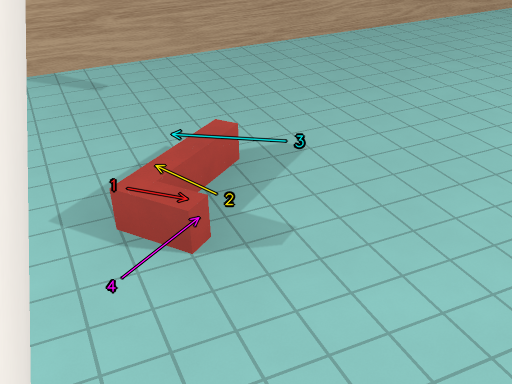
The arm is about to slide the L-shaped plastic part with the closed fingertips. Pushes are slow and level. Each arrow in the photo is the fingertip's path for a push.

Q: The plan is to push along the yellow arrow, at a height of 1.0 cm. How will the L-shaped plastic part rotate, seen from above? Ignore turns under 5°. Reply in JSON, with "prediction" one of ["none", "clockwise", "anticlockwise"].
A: {"prediction": "anticlockwise"}
